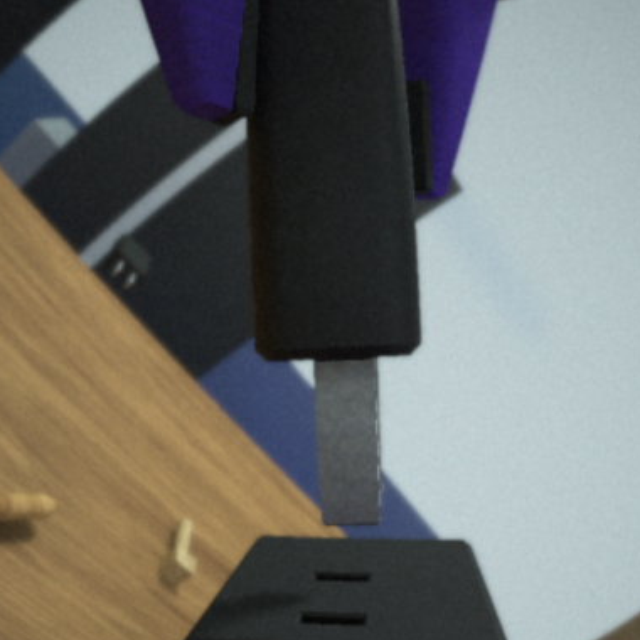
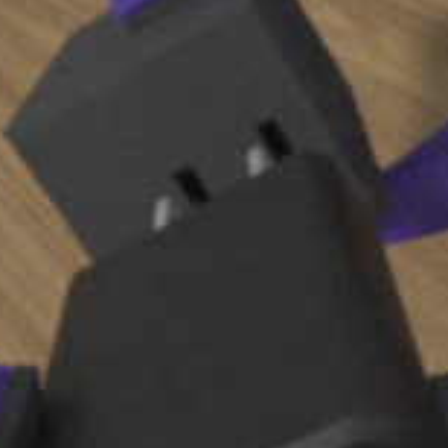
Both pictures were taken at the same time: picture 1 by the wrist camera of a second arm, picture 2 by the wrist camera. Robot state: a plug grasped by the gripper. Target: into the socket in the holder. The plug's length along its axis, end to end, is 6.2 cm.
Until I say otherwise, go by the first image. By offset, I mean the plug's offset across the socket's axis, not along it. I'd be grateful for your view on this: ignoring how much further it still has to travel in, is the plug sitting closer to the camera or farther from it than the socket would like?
farther
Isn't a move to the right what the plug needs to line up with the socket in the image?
No
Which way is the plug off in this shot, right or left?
It's off to the right.
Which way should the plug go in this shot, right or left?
It should go left.
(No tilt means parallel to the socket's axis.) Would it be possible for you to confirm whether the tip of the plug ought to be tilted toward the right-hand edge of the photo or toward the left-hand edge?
It ought to be tilted toward the left-hand edge.
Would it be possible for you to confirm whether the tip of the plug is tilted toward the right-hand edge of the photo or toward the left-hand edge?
It is tilted toward the right-hand edge.
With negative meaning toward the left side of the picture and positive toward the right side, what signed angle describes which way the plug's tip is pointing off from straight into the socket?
+2.5°
